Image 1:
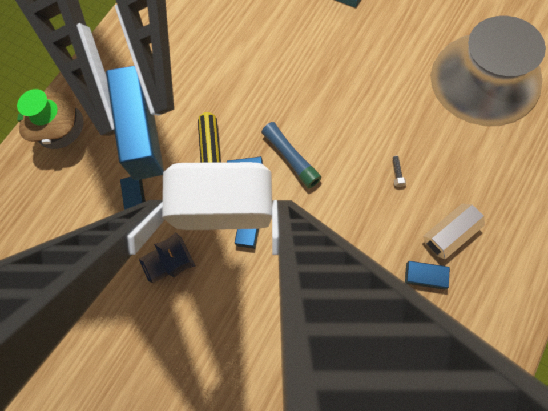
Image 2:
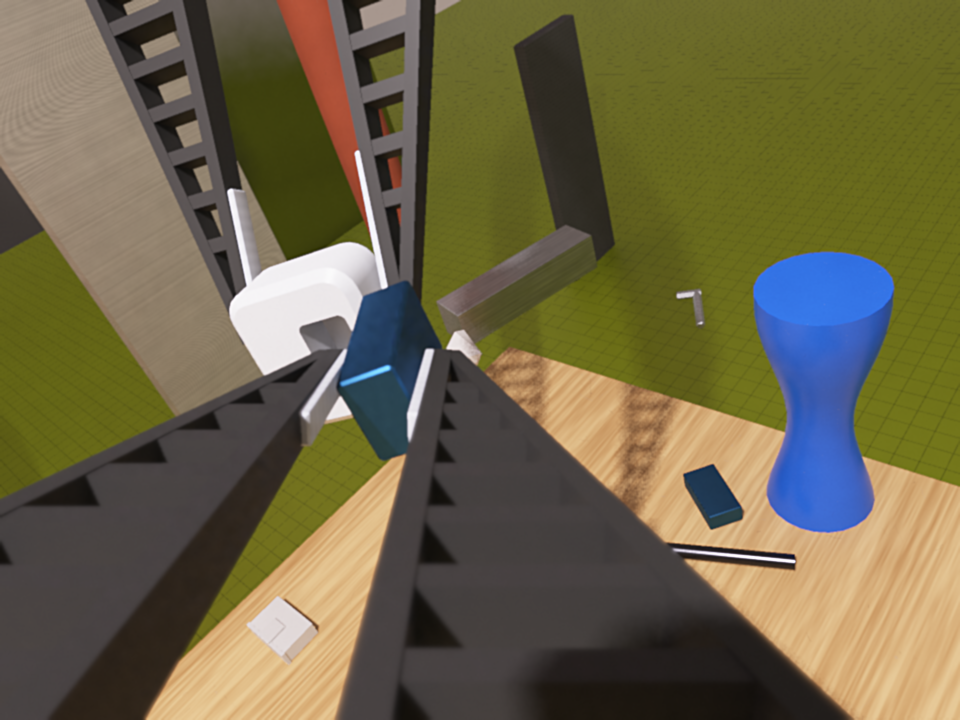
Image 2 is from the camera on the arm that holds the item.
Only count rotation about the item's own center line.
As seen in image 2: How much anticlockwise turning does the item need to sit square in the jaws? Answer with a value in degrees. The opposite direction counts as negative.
-22
